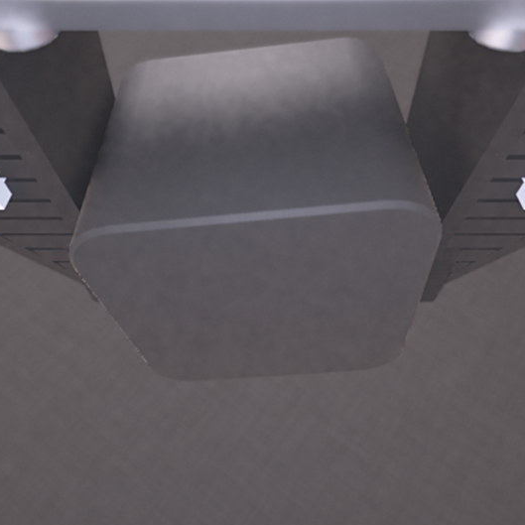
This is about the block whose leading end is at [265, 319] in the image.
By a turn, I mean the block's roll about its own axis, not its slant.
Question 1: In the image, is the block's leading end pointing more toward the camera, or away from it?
Toward
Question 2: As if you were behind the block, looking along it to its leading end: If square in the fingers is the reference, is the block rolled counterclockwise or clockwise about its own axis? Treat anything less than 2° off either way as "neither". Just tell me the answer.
Clockwise
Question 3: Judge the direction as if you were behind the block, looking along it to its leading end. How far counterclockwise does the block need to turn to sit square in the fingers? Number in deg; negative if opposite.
6
